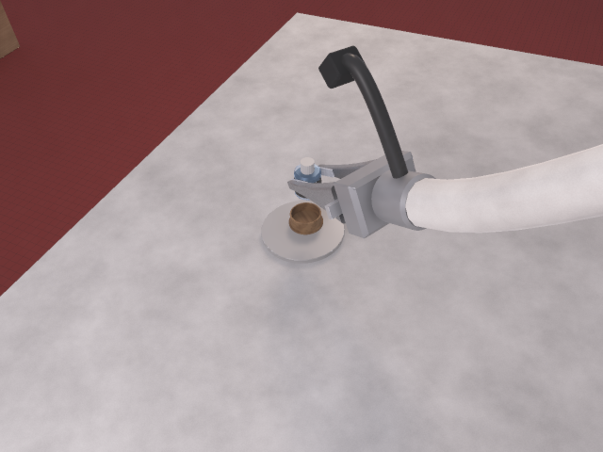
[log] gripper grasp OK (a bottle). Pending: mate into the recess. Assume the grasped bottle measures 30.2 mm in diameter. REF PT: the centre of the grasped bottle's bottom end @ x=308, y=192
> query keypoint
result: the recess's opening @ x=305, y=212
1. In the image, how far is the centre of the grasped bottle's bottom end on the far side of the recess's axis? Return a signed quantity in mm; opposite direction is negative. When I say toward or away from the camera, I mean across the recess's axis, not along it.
-7
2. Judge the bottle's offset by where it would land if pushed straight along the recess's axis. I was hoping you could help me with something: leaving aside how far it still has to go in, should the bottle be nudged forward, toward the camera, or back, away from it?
back
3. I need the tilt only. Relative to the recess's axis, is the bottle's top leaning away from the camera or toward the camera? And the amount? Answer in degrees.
Toward, 0.1°
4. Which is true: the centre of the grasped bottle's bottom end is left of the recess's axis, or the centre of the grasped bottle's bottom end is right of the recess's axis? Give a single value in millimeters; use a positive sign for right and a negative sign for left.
4
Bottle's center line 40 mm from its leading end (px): x=307, y=164
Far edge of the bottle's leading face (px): x=307, y=184
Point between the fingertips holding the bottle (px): x=304, y=176
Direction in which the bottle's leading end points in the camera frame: [0.03, 0.70, 0.71]
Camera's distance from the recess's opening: 66.9 cm
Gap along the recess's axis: 38 mm
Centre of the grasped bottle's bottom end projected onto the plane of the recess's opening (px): x=309, y=216
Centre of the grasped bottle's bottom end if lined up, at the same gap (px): x=304, y=188
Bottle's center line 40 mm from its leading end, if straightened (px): x=306, y=164
